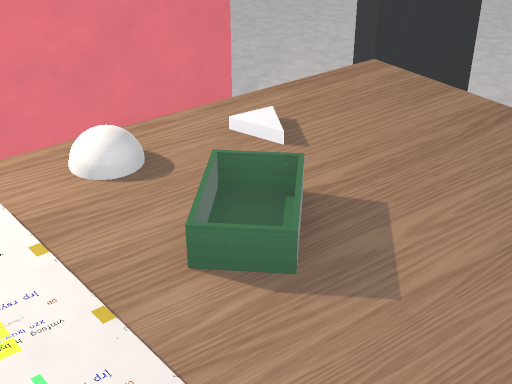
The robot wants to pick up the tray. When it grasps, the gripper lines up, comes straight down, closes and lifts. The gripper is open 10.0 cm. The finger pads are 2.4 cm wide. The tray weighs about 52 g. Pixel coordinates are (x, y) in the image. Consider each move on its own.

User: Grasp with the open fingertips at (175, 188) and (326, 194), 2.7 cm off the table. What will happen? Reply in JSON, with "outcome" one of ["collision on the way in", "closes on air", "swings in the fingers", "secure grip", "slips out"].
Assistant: {"outcome": "secure grip"}

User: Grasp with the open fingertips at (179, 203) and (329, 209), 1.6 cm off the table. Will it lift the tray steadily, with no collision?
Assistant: Yes.

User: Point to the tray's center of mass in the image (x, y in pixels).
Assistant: (250, 211)

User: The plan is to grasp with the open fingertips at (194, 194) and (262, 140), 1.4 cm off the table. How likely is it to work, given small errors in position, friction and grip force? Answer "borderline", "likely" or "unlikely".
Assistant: unlikely

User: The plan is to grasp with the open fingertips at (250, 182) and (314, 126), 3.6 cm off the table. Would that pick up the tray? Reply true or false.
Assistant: false

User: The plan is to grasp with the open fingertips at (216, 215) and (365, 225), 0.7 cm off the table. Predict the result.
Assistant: A finger hits the tray on the way in.

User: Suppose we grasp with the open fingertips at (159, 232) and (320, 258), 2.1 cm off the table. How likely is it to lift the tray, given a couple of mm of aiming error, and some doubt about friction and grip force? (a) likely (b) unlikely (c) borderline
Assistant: c
